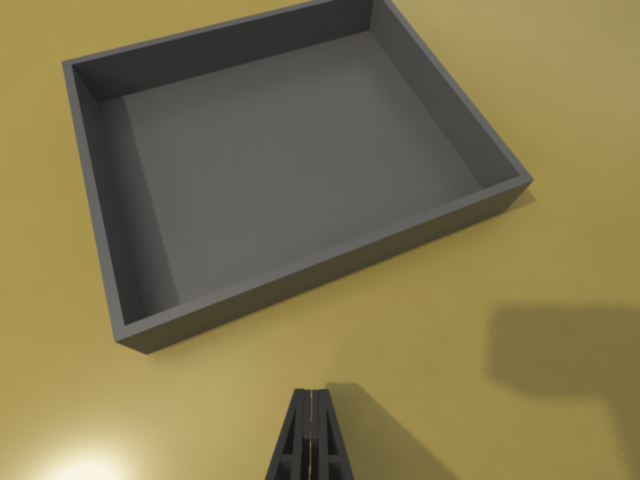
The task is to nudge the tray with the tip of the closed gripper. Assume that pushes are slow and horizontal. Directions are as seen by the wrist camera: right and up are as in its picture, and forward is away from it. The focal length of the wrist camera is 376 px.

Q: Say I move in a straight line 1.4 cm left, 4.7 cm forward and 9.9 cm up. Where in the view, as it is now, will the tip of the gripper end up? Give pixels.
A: (283, 151)

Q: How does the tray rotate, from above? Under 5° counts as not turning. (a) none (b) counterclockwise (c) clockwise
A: a
